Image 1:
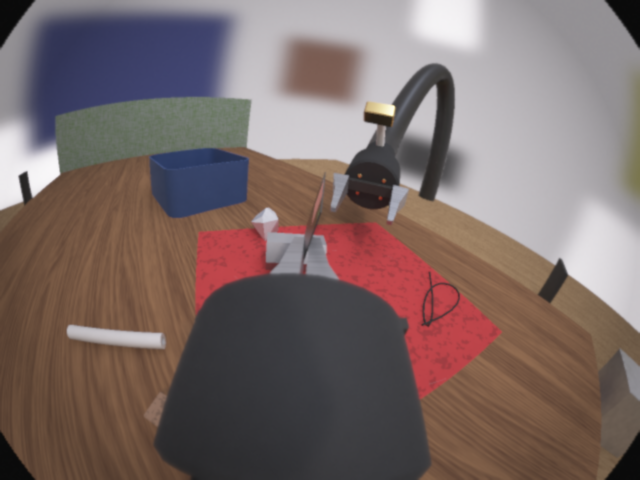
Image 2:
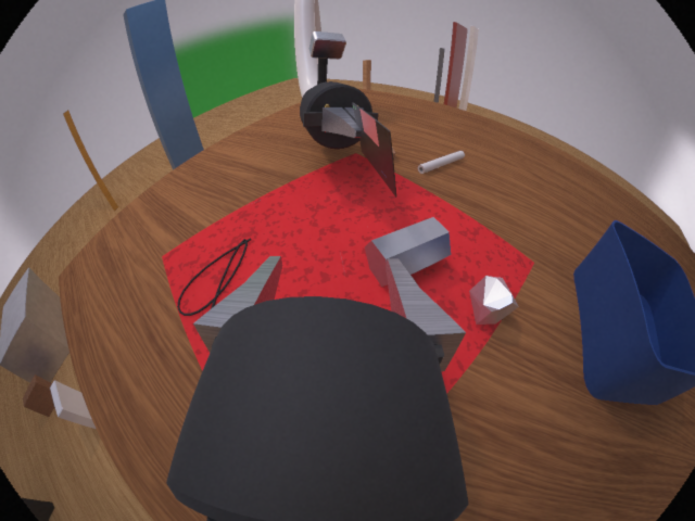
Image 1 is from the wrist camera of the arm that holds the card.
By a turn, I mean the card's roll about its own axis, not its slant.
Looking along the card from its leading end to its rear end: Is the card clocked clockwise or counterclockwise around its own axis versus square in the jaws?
Counterclockwise

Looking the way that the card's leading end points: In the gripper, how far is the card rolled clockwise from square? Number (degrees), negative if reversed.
17

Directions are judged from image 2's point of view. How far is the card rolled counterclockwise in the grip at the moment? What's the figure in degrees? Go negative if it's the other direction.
17
